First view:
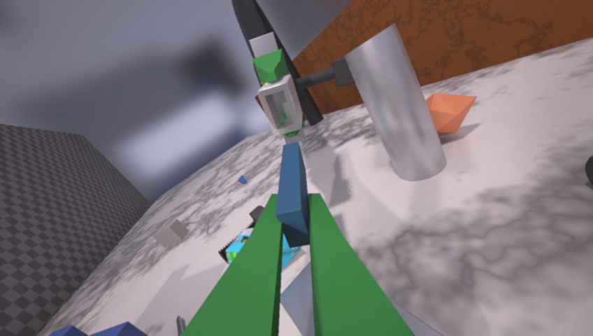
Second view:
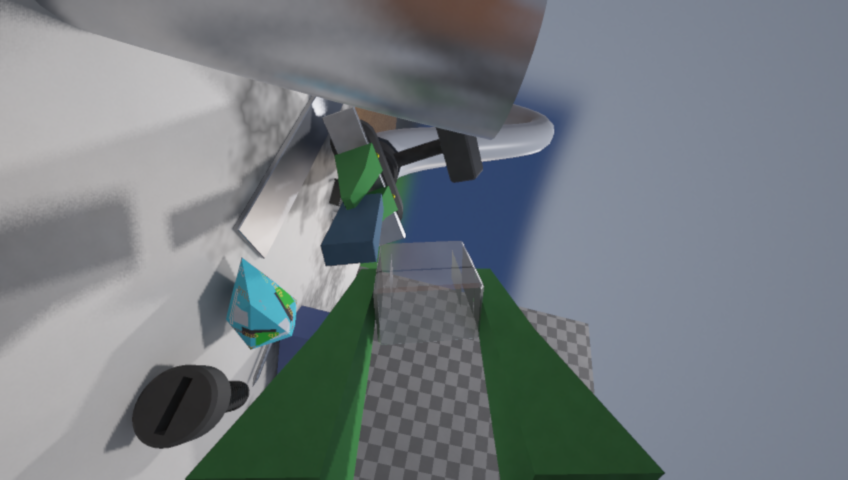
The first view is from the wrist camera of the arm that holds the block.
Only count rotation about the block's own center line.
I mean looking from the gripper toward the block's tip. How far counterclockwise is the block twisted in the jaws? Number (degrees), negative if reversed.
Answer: 14
